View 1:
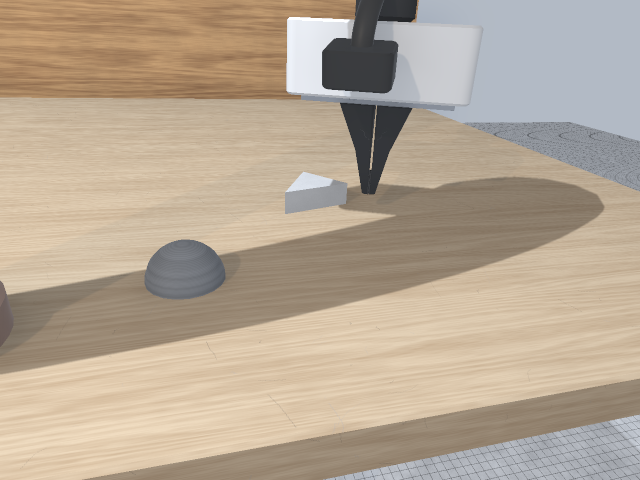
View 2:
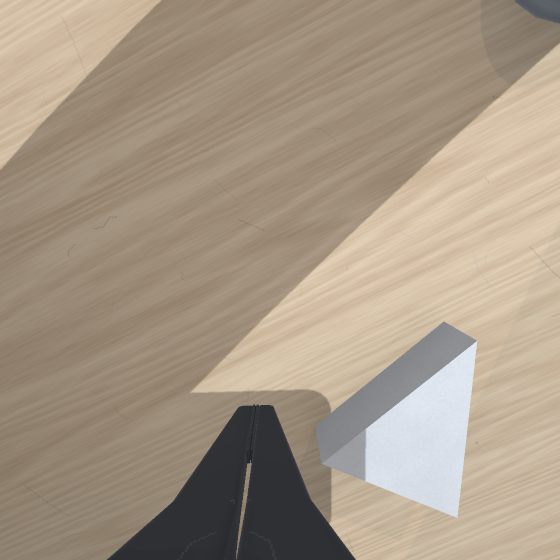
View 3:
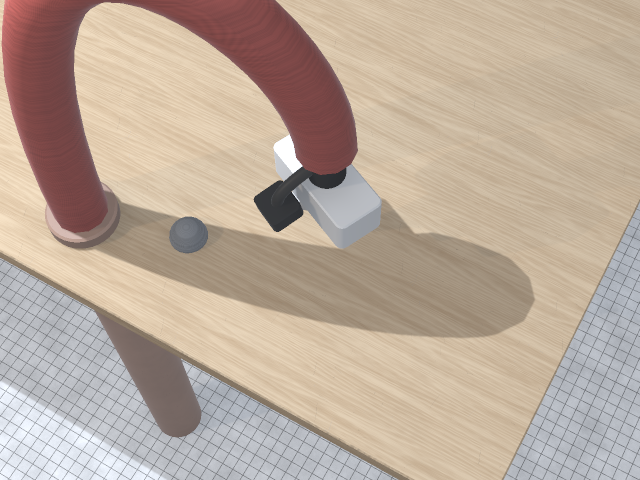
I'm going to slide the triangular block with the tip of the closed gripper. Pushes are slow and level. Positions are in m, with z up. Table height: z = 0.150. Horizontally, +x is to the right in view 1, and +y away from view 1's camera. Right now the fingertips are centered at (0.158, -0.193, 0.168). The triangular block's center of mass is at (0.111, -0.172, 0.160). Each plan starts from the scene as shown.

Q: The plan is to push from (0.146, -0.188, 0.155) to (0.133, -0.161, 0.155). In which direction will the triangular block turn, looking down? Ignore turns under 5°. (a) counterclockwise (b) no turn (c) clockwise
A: a

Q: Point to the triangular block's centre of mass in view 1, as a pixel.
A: (312, 192)

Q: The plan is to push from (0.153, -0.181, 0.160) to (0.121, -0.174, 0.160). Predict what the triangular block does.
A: It slides, and turns counterclockwise by about 20° (seen from above).

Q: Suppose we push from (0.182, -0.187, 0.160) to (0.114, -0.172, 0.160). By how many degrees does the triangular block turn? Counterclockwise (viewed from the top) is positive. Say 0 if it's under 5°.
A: 20

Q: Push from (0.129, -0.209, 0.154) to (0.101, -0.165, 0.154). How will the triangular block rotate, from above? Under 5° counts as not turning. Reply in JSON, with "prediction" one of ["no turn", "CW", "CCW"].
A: {"prediction": "CW"}

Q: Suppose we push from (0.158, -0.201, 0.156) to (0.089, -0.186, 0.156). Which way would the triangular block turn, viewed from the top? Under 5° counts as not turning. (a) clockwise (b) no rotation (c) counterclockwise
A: a

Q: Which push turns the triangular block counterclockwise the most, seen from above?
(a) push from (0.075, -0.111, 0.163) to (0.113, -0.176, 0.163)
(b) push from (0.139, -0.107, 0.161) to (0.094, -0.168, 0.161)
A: (b)

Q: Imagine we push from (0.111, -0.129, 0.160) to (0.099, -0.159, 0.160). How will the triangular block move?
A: It slides, and turns counterclockwise by about 25° (seen from above).

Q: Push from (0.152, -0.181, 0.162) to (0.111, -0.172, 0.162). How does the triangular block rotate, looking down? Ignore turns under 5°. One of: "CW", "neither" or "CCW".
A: CCW

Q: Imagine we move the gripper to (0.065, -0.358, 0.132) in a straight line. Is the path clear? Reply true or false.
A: false

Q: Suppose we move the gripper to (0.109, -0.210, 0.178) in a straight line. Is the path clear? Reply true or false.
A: true
